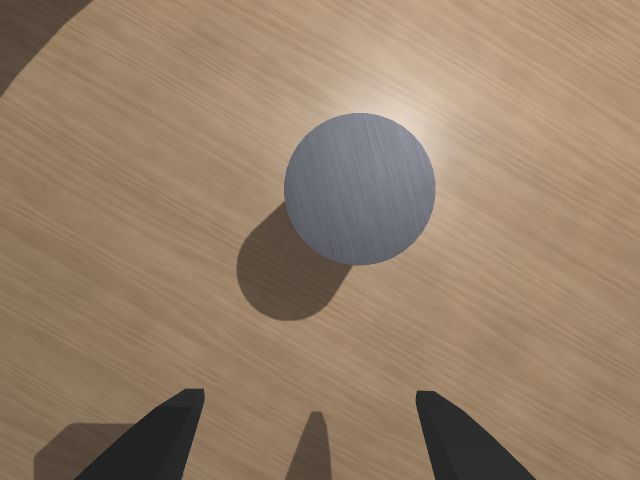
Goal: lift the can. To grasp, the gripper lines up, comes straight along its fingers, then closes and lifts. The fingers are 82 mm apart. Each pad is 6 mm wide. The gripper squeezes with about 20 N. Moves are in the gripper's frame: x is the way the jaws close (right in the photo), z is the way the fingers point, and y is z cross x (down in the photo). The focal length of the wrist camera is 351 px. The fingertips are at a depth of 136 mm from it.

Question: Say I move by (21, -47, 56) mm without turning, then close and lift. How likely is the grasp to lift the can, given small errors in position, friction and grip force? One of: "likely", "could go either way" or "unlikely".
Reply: could go either way

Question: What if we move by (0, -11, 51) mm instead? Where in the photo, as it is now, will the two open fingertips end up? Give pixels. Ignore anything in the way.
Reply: (231, 299) and (392, 301)

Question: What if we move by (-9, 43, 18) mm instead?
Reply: (205, 432) and (376, 434)

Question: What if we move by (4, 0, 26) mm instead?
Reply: (229, 348) and (408, 350)
